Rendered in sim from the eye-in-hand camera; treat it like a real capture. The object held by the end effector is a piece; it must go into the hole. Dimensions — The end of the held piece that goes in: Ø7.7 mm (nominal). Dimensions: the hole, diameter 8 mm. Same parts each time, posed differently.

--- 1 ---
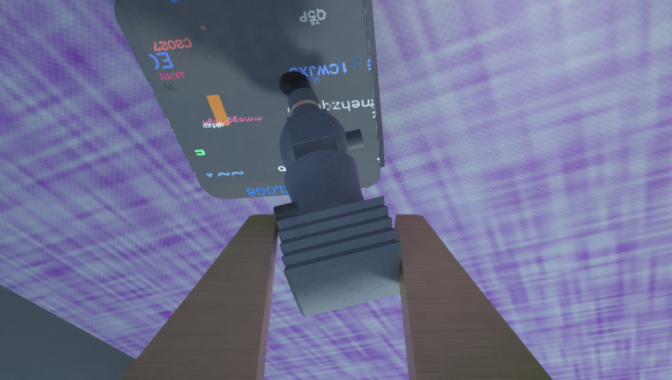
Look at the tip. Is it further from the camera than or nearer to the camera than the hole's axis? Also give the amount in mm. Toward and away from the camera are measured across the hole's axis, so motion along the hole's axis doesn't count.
Further, 2.4 mm

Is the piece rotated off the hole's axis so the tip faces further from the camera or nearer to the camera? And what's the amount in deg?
Further, 2.5 degrees
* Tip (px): [302, 99]
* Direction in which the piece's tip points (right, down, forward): [-0.20, -0.72, 0.66]
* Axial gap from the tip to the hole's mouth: 2.6 mm

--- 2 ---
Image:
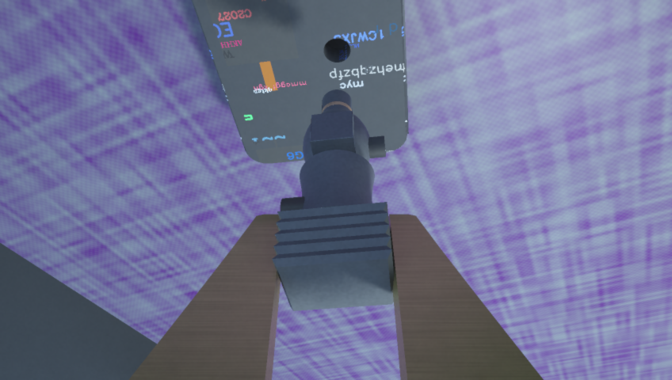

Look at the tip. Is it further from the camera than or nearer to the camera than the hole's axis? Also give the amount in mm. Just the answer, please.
Further, 0.1 mm

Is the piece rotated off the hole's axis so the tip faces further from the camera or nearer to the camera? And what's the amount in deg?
0.0 degrees
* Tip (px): [336, 101]
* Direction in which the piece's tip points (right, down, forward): [0.00, -0.72, 0.70]
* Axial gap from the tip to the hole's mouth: 25.2 mm

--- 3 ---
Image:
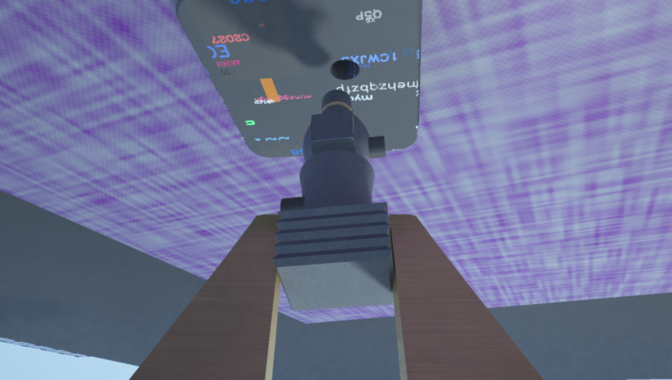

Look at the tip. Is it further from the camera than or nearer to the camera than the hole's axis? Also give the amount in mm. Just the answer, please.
Further, 0.3 mm

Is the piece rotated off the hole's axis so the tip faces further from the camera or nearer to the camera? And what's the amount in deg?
Further, 16.3 degrees
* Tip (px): [336, 101]
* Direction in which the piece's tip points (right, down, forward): [0.00, -0.72, 0.70]
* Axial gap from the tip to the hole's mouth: 10.3 mm

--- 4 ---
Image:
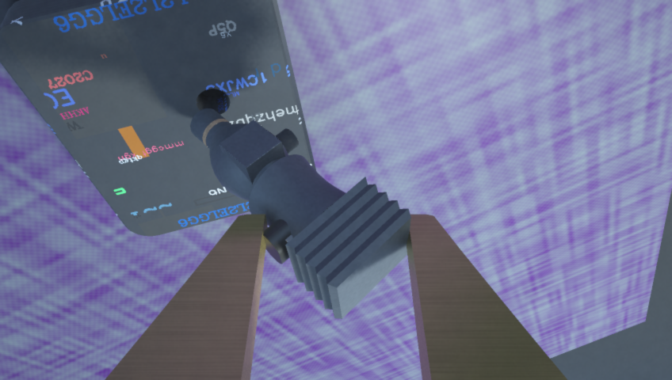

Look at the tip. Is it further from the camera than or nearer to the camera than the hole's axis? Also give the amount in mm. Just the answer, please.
Further, 2.2 mm
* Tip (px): [203, 122]
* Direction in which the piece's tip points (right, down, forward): [-0.70, -0.55, 0.45]
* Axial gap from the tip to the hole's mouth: 4.6 mm

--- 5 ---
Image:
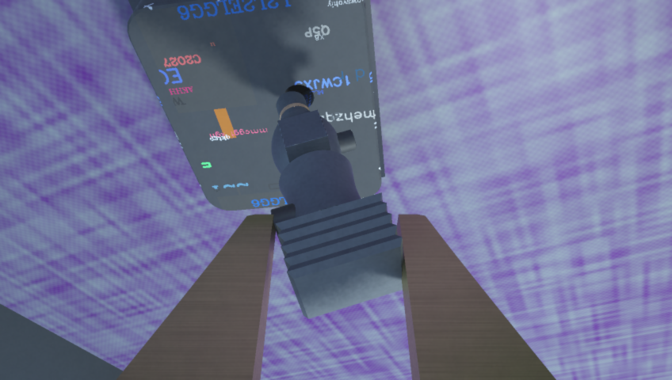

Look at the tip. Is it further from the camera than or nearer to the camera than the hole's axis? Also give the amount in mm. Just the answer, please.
Nearer, 1.4 mm
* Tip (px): [290, 103]
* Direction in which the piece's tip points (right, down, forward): [-0.26, -0.70, 0.66]
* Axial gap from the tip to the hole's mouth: 5.0 mm
